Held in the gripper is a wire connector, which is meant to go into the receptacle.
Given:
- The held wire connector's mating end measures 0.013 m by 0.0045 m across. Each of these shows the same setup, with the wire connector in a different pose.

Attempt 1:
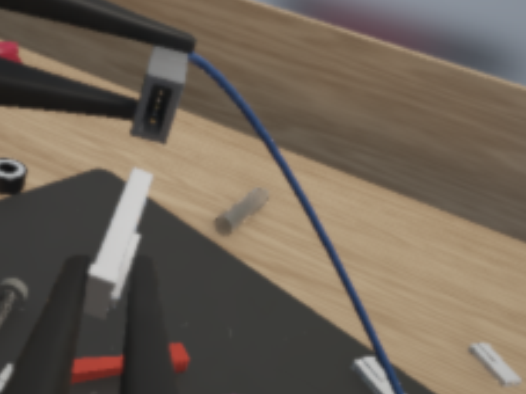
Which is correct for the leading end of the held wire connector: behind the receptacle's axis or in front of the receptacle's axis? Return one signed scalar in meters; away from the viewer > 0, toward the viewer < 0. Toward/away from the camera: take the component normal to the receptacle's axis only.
0.009

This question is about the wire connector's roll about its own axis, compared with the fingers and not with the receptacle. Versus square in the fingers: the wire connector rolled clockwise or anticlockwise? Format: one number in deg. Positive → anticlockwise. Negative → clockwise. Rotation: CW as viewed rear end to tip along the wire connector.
-11

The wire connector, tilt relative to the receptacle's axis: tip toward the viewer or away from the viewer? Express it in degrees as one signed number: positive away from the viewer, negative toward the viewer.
-16
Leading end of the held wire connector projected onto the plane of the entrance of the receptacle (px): (148, 139)
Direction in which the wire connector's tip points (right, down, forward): [0.26, -0.63, 0.74]
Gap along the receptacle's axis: 0.020 m

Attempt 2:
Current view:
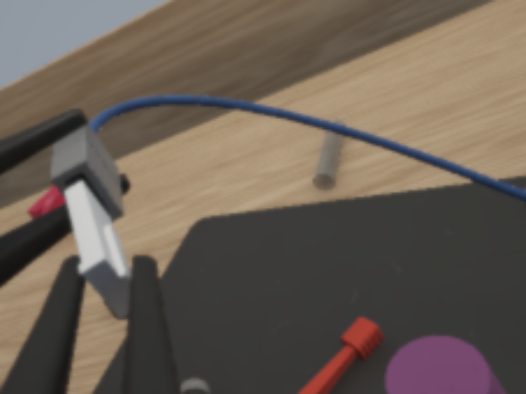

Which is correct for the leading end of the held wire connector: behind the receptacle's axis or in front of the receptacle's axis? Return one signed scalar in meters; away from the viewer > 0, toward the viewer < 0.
-0.002

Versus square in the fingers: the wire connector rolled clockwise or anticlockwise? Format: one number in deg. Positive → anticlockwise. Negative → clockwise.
27

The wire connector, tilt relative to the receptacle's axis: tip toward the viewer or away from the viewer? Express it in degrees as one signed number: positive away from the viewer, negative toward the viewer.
-3
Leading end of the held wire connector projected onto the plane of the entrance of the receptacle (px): (87, 191)
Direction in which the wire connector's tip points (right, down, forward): [-0.28, -0.41, 0.87]
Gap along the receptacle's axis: 0.006 m

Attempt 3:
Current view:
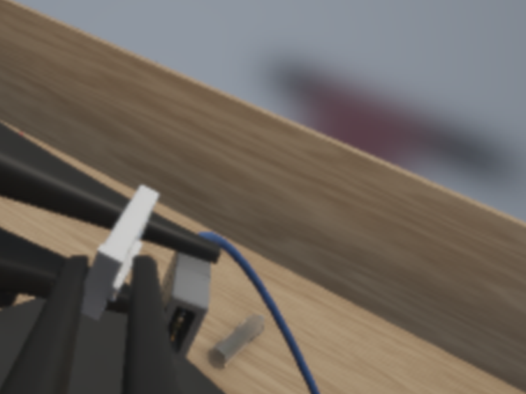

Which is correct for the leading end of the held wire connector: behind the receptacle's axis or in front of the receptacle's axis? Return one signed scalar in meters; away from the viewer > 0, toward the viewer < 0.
-0.030

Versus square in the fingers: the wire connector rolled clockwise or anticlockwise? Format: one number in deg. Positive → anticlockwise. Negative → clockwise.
-21

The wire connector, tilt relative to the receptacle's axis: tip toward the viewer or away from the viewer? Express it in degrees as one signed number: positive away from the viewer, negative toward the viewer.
-2
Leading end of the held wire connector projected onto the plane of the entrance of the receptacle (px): (140, 209)
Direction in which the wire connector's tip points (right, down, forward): [0.26, -0.32, 0.91]
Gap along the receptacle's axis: 0.001 m

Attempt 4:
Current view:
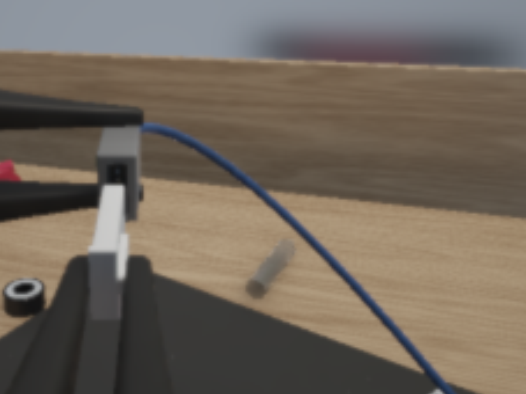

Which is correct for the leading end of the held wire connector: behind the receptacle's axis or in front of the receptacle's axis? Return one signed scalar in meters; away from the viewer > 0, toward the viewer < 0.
0.000

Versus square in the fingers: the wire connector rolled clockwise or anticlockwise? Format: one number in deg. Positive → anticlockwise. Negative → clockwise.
0

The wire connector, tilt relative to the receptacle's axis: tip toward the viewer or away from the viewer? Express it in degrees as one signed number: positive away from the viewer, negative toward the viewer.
0
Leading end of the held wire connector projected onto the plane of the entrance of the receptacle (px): (117, 189)
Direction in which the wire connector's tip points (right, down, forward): [0.00, -0.32, 0.95]
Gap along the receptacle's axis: 0.010 m
